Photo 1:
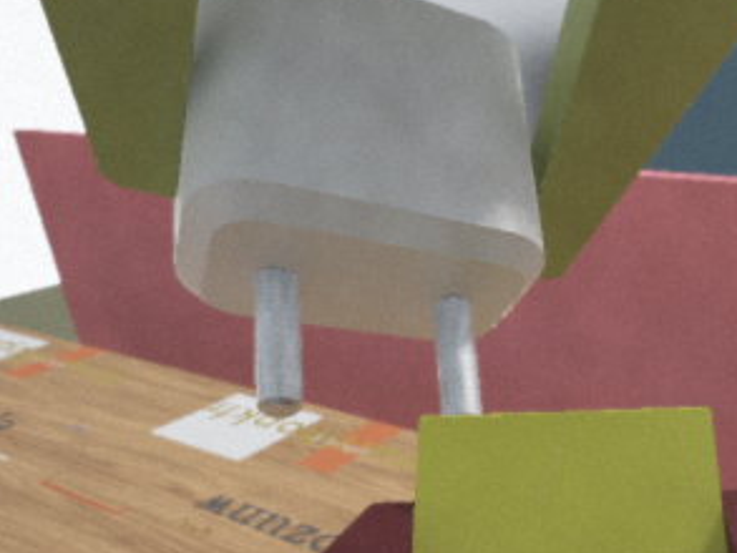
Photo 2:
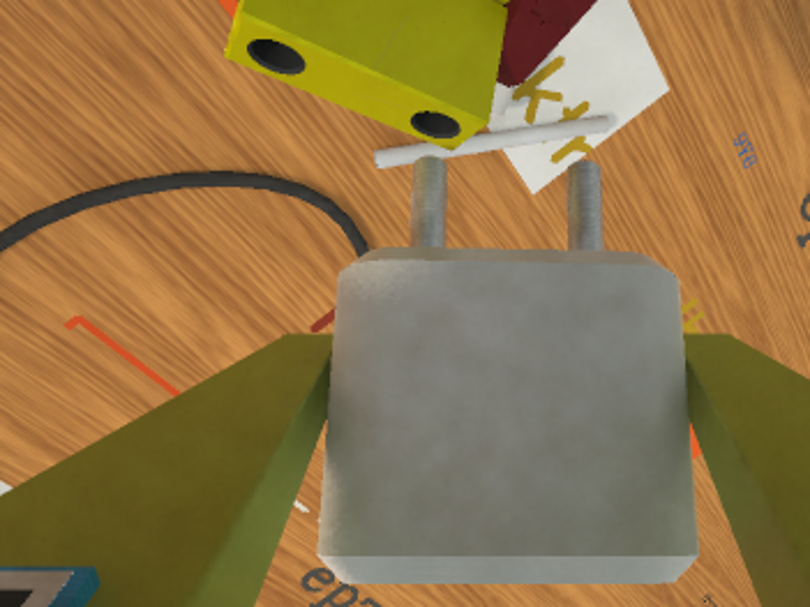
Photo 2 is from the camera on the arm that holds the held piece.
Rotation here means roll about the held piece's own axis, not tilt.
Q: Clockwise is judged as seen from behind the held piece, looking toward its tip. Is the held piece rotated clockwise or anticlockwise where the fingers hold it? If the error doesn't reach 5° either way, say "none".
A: none
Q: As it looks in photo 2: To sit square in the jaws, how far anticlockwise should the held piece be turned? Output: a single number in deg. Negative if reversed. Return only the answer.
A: +2.9
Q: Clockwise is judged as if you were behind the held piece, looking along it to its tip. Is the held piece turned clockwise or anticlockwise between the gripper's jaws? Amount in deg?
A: clockwise, 2.9°
